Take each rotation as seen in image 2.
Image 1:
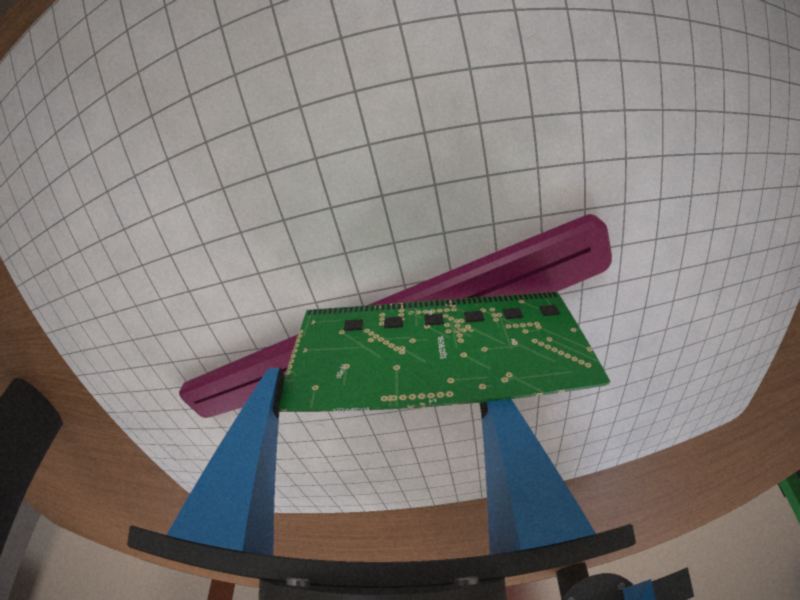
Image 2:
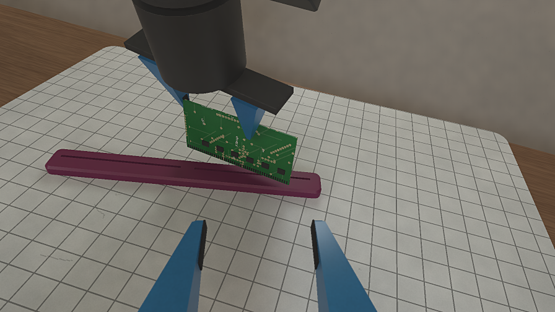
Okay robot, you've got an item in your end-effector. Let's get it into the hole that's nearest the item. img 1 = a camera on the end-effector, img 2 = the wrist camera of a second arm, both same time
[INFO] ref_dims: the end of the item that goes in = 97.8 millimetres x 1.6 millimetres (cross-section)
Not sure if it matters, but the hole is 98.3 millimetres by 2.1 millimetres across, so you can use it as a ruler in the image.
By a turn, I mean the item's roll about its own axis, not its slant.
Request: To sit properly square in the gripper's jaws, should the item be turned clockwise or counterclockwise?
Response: clockwise
